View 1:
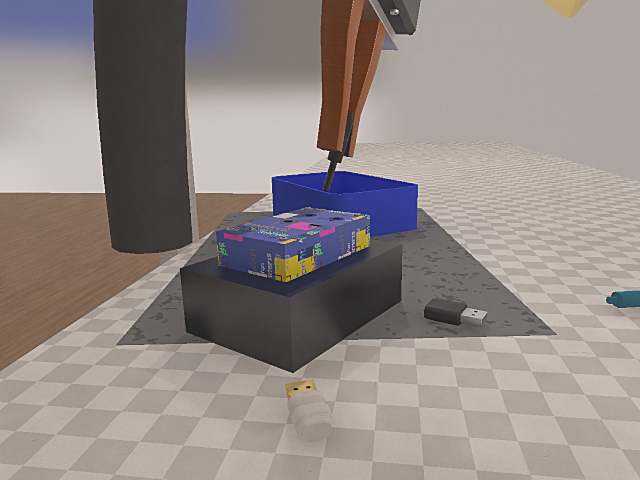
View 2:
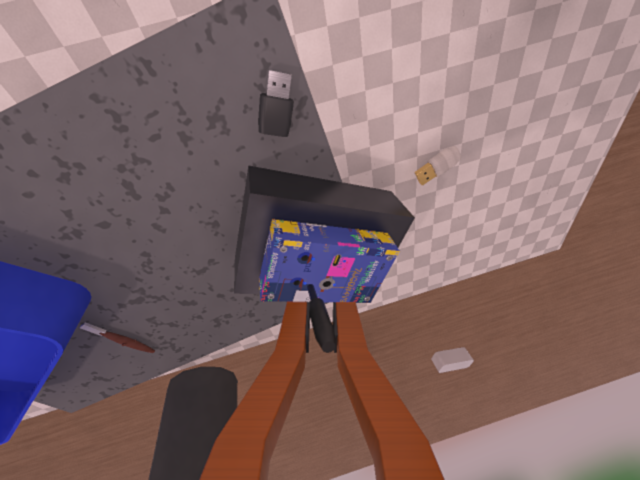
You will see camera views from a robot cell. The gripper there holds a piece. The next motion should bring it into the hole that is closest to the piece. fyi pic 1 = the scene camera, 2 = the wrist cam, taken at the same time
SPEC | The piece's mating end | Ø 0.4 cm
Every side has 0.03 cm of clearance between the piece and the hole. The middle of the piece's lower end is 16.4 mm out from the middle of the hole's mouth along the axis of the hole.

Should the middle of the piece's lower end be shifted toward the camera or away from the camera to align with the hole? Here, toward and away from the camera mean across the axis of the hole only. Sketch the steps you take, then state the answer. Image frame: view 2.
View 2: tip at (310, 286), hole at (304, 258)
View 1: tip at (325, 190), hole at (336, 218)
Let g be the gap along the axis, d the offset away from view 2's camera, and s the offset to the right in view 2
s ≈ -1.3 mm
In view 2 it looks 15.6 mm out along the axis: 0.68 g + 0.74 d = 15.6
In view 1 it looks 16.5 mm out along the axis: 0.98 g + 0.03 d - 0.21 s = 16.5
Solving: g = 16.4 mm, d = 6.0 mm
So: toward
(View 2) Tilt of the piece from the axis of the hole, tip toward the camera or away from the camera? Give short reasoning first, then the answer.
If it were straight, the piece would be seen about 48° from end-on
It's seen about 31° from end-on
Its tail end leans 48 - 31 = 17° toward the camera, so its tip points away from the camera
So: away
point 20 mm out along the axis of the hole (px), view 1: (335, 184)
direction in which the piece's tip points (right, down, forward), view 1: [-0.27, 0.91, 0.32]
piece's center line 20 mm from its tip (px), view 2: (316, 307)
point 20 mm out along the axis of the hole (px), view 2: (311, 283)
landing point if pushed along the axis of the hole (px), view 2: (304, 266)
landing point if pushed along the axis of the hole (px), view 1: (326, 218)
